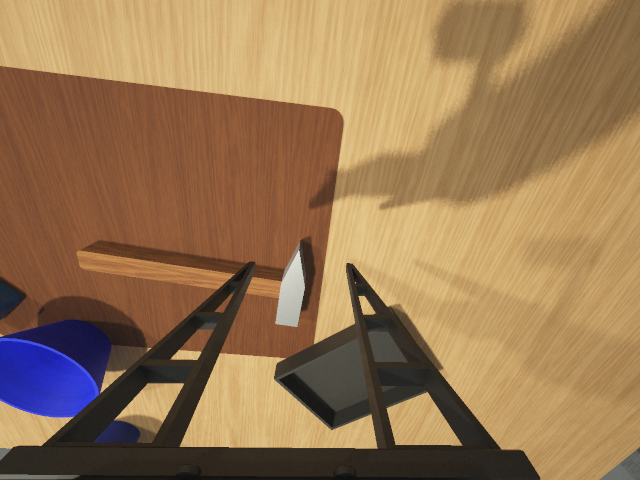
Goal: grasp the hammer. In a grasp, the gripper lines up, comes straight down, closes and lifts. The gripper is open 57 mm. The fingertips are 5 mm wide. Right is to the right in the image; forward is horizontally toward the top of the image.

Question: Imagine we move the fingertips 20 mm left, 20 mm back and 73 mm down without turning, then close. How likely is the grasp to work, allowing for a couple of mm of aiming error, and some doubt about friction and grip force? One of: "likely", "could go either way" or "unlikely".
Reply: could go either way

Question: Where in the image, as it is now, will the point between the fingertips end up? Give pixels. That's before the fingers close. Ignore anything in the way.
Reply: (285, 244)
